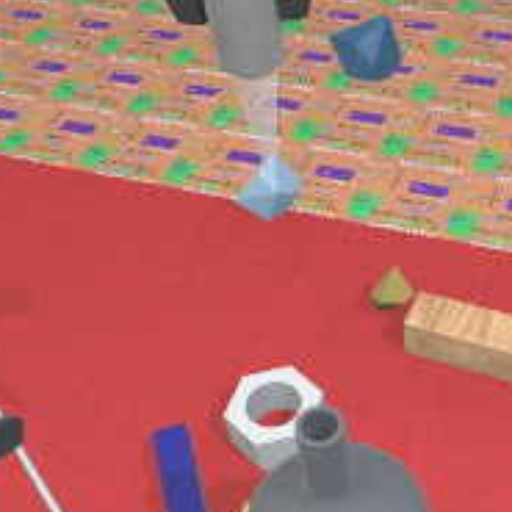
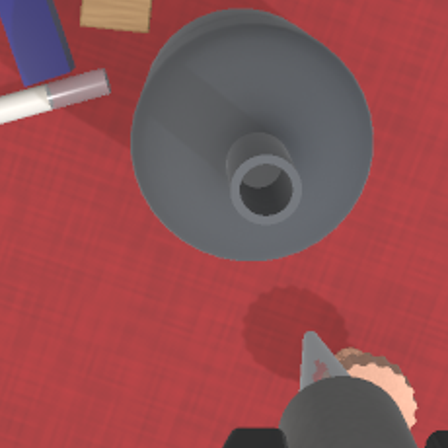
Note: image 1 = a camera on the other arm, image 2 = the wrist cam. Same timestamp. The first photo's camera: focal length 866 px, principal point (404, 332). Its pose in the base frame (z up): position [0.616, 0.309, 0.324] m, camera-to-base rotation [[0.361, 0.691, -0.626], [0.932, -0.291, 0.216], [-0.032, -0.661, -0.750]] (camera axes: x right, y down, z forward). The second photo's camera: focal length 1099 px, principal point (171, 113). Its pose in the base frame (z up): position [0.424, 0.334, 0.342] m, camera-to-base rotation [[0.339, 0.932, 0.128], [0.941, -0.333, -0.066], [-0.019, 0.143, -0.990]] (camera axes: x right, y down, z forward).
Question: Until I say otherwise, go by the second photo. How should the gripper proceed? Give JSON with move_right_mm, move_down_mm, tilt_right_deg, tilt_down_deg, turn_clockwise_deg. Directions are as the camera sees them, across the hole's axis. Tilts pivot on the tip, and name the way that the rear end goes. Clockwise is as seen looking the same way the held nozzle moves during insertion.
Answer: {"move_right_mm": 0.3, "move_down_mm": 0.3, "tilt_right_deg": 0, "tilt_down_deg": 0, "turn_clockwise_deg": 0}
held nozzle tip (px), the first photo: (273, 179)
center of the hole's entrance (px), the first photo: (319, 425)
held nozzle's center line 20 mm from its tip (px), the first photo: (258, 95)
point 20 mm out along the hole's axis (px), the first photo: (311, 381)
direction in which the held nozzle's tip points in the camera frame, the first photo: [0.03, 0.66, 0.75]
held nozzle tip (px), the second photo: (310, 337)
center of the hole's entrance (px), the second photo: (266, 189)
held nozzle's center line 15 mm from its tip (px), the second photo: (325, 385)
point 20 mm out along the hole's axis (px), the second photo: (273, 213)
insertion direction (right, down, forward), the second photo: [0.02, -0.14, 0.99]
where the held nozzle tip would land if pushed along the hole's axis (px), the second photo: (264, 188)
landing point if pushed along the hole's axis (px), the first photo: (318, 424)

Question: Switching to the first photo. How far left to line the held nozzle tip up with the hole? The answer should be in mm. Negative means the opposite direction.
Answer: -0.2
